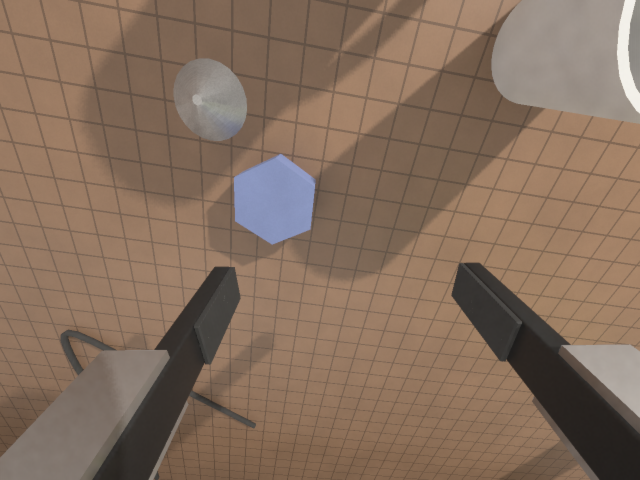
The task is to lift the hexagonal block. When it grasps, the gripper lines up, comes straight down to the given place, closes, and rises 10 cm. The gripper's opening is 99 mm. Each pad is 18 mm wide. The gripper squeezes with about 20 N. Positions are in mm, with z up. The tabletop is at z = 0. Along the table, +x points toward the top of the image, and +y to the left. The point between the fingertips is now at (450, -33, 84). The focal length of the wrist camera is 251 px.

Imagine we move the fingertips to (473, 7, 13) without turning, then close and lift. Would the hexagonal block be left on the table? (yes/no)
no

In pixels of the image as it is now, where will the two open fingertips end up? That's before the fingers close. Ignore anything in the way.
(205, 193) and (352, 190)
